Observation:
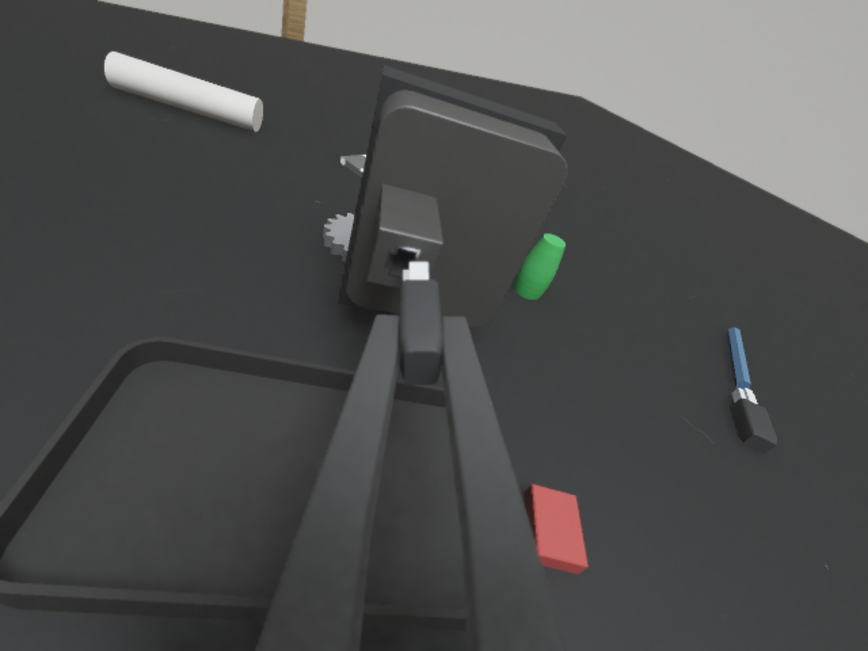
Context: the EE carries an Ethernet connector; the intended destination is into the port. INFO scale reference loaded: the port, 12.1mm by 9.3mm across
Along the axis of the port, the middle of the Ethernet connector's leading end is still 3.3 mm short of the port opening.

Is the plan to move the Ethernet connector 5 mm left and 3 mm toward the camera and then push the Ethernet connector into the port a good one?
No. Turn the Ethernet connector 15 degrees clockwise, as seen from its back end. Then make that move, and slide it straight in.
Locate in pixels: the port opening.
[403, 263]
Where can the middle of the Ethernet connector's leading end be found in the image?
[418, 275]
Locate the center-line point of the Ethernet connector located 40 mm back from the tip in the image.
[420, 349]
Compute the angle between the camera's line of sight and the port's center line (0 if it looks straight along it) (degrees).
33 degrees
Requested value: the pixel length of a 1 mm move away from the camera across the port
2.2
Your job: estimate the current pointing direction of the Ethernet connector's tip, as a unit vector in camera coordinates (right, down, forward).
[-0.05, -0.66, 0.75]
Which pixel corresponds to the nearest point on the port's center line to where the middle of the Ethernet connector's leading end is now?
[403, 268]
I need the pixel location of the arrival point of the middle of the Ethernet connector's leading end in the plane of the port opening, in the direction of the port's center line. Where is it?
[418, 270]
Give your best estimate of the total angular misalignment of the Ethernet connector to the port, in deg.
1 degree
